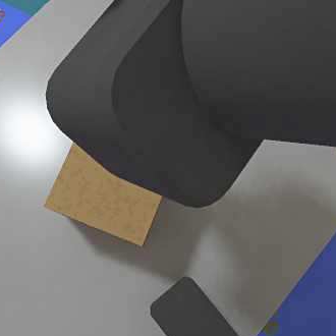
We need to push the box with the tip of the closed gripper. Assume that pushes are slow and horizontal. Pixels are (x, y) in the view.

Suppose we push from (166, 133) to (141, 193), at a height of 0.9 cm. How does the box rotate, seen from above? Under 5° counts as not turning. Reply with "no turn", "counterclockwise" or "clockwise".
clockwise
